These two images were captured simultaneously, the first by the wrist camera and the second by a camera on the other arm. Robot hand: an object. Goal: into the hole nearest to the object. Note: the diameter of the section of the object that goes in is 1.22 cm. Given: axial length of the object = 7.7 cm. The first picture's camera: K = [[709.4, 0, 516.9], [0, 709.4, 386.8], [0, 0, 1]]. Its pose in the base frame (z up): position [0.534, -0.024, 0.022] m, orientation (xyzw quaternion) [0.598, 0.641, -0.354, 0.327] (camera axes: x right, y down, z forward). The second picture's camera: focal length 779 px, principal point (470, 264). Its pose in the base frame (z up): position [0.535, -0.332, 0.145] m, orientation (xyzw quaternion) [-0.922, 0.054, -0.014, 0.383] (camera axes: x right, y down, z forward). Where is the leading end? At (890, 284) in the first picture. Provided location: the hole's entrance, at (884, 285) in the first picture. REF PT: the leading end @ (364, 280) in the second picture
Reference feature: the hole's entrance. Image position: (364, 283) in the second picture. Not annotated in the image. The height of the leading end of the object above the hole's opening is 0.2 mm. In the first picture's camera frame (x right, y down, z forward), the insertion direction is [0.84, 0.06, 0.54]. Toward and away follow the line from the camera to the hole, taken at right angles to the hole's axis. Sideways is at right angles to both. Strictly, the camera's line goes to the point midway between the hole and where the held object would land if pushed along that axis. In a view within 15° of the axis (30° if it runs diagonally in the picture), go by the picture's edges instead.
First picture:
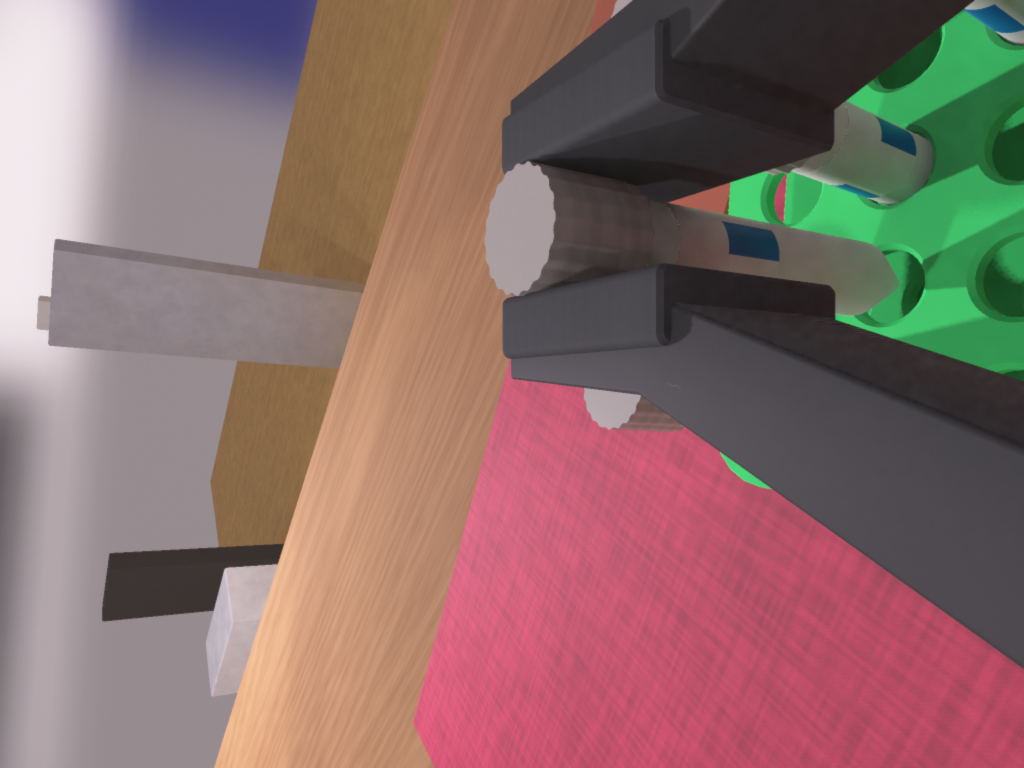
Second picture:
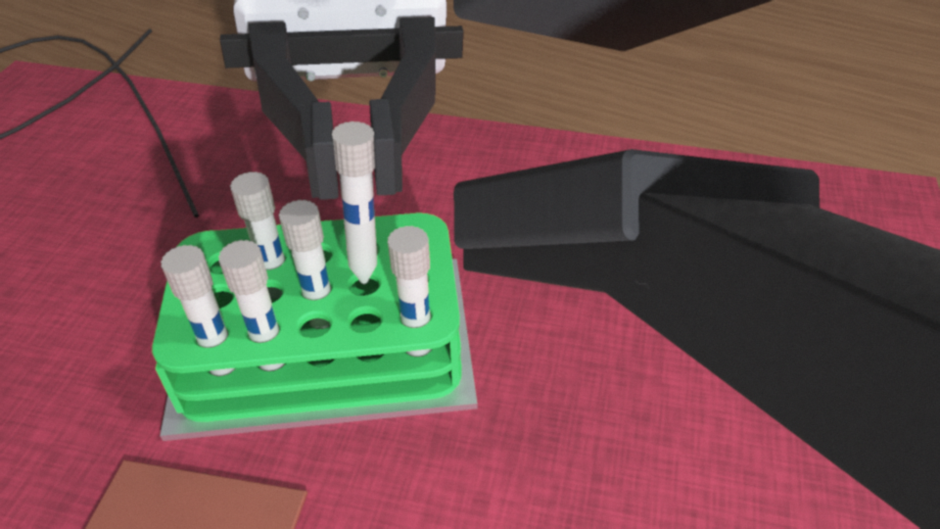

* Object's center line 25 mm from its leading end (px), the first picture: (800, 271)
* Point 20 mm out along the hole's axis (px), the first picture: (814, 267)
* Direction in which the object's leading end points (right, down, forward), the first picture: [0.84, 0.00, 0.54]
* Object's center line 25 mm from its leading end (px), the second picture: (360, 238)
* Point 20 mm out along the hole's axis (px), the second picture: (358, 250)
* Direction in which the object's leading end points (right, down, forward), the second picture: [-0.04, 0.71, 0.70]
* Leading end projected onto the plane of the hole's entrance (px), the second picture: (364, 281)
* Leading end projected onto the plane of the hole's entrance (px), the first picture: (891, 284)
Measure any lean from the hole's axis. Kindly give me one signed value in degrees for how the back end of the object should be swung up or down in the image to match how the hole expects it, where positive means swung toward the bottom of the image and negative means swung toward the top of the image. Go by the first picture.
-3°
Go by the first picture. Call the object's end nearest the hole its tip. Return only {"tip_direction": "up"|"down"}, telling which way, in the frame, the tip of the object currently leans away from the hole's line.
{"tip_direction": "up"}
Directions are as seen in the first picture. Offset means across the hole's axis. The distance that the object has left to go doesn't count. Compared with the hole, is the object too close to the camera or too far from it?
Too close
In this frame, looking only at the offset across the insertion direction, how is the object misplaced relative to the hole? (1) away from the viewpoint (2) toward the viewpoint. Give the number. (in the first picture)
2
